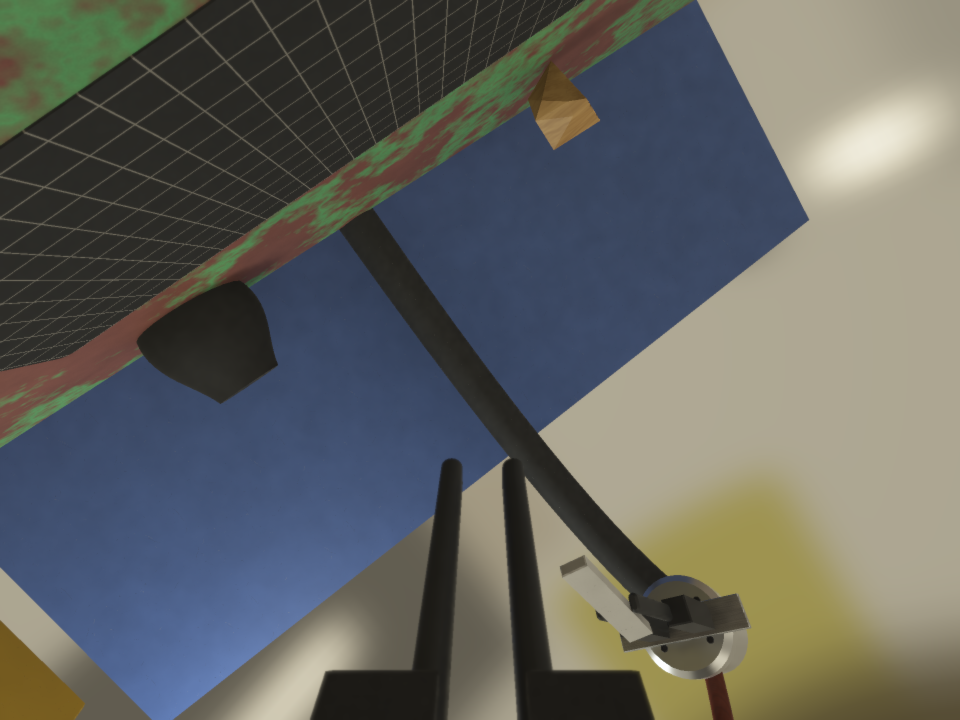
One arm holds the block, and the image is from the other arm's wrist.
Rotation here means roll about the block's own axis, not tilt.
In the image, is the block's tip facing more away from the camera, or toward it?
Toward

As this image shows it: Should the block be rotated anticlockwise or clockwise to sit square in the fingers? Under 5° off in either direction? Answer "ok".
Clockwise

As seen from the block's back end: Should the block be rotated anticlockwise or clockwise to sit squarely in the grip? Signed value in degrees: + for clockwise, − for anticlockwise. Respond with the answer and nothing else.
-10

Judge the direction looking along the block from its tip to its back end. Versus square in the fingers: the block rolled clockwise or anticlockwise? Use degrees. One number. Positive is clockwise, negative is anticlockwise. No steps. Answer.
-10
